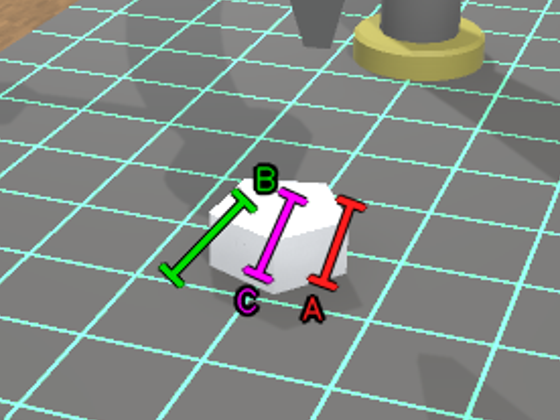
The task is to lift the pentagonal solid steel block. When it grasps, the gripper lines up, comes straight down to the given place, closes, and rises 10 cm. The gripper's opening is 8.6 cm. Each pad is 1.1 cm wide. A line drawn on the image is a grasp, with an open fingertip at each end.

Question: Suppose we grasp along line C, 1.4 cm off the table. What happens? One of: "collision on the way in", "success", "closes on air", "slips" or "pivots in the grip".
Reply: success
